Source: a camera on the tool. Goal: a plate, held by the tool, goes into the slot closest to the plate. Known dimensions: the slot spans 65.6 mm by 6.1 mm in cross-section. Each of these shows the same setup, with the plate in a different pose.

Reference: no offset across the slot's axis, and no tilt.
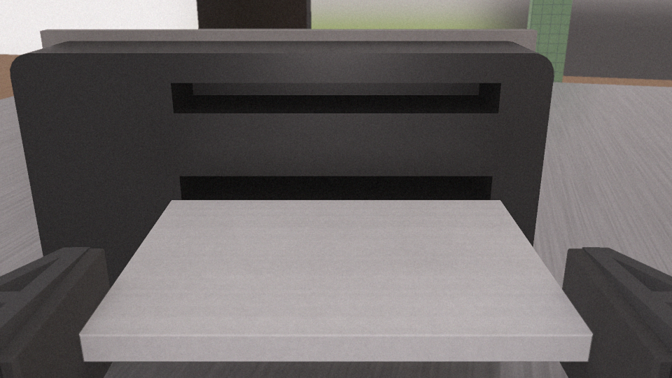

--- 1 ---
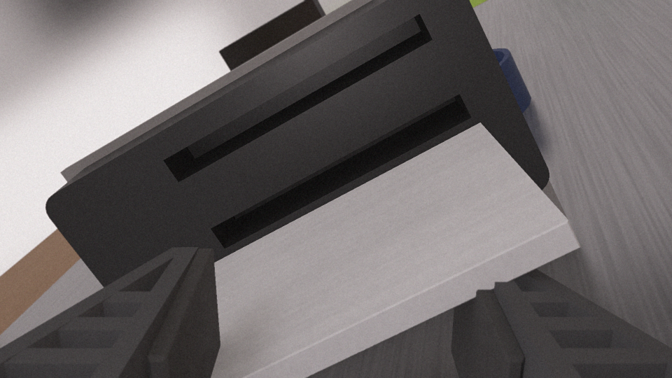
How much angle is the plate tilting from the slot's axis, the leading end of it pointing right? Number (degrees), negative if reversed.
0.3

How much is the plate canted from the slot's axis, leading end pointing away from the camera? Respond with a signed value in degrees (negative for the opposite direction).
-0.2

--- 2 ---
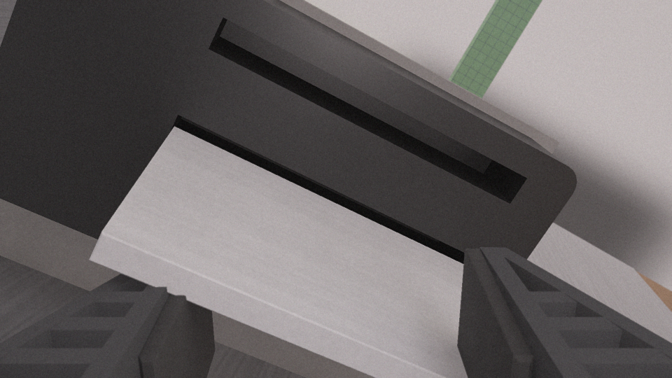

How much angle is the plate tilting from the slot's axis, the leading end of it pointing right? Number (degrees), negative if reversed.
0.0

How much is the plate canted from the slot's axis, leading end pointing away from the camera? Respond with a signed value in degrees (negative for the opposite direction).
0.0
